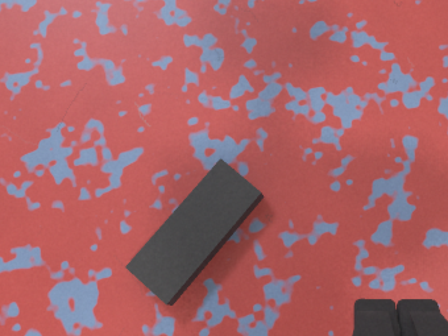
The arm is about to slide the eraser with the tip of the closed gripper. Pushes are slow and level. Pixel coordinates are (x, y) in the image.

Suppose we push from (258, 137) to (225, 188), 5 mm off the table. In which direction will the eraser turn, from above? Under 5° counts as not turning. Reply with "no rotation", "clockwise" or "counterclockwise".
no rotation

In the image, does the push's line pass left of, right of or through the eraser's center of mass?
Through it

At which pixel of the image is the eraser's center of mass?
(197, 230)

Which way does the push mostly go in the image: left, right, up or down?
down
